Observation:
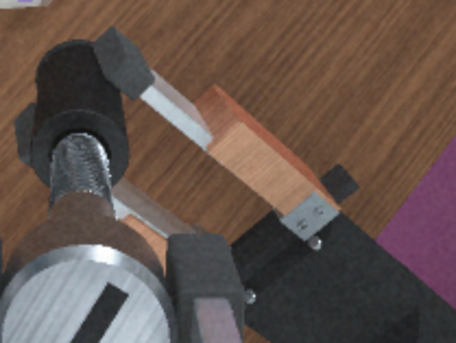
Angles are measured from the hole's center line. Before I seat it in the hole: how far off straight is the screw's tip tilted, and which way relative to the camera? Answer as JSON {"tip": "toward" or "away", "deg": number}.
{"tip": "away", "deg": 12}
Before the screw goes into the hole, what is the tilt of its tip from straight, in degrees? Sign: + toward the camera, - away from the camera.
-12°
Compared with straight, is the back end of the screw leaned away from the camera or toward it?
Toward the camera
